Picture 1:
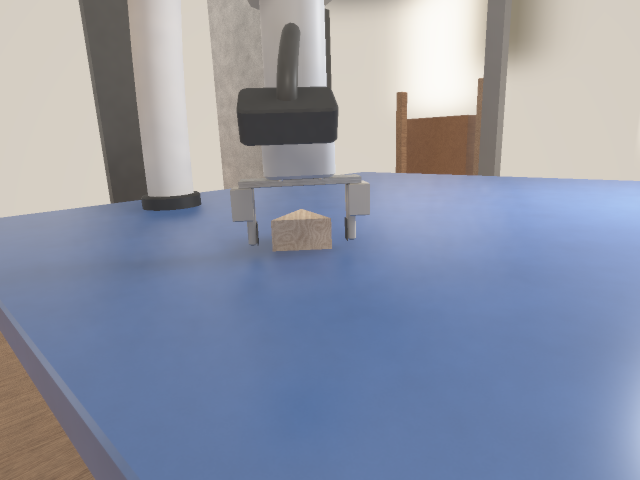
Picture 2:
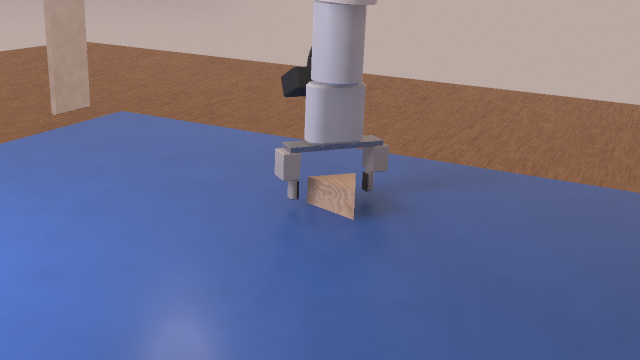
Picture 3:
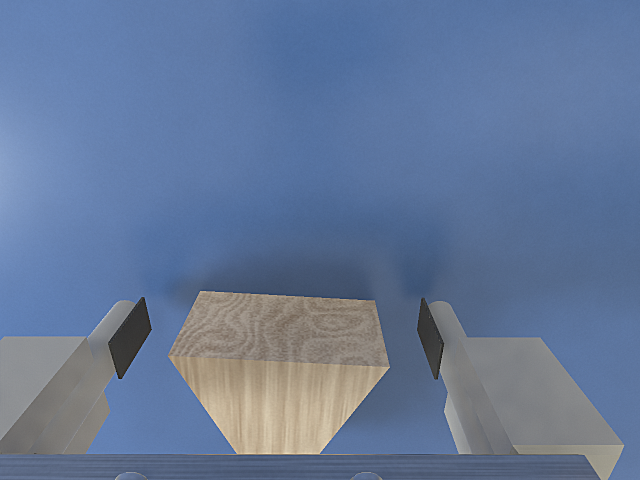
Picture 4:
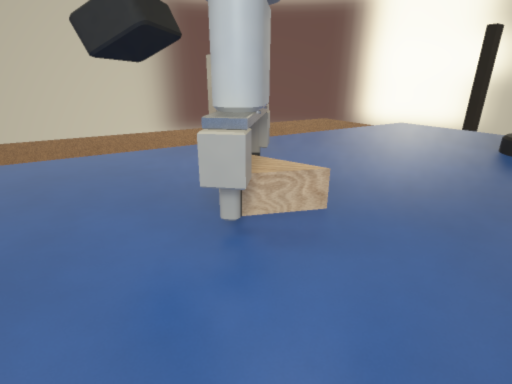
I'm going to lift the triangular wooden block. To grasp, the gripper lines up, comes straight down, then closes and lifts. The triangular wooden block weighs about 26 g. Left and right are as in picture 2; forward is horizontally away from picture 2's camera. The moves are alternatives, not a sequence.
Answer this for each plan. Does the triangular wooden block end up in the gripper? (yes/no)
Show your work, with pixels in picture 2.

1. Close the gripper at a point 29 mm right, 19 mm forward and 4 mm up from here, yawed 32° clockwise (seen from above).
Open fingertips: [321, 183] and [395, 189]
Their height above the table: 11 mm
Way in: clear.
Between the pads: nothing. They close 2 mm to the side of it.
Answer: no

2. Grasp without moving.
Open fingertips: [296, 198] and [364, 190]
Their height above the table: 7 mm
Way in: clear.
The fingers overlap it by 21 mm from their tips.
Width at the pads: 52 mm
Once gripped, the pads press on it head-on.
Weight: about 26 g
Center of mass: [338, 193], 18 mm horizontally from the middle of where it's gripped
The pads can hold that.
Answer: yes

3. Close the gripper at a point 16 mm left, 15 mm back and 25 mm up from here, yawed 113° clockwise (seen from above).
Open fingertips: [315, 163] and [317, 186]
Their height above the table: 33 mm
Way in: clear.
Between the pads: nothing. They close 5 mm short of it.
Answer: no

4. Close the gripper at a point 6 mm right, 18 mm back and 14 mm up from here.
Open fingertips: [302, 191] and [372, 183]
Their height above the table: 21 mm
Way in: clear.
The fingers overlap it by 7 mm from their tips.
Width at the pads: 38 mm
Once gripped, the pads press on it about 25° from head-on.
Weight: about 26 g
Center of mass: [338, 193], 1 mm horizontally from the middle of where it's gripped
The pads can hold that.
Answer: yes

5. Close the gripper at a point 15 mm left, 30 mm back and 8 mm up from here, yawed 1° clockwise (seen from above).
Open fingertips: [279, 199] and [351, 191]
Their height above the table: 16 mm
Way in: a finger hits the triangular wooden block at [355, 182].
Answer: no

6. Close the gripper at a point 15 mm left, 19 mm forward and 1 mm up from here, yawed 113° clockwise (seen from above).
Open fingertips: [315, 176] and [318, 199]
Their height above the table: 8 mm
Way in: a finger hits the triangular wooden block at [320, 181].
Answer: no
